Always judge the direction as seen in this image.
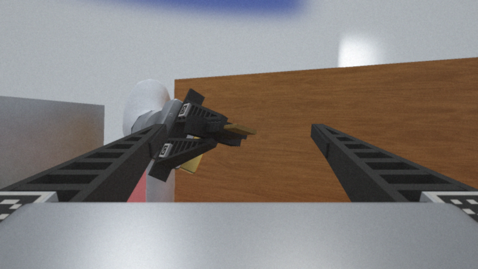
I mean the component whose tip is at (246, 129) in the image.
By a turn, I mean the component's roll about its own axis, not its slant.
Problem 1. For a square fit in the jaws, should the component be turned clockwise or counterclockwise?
Clockwise
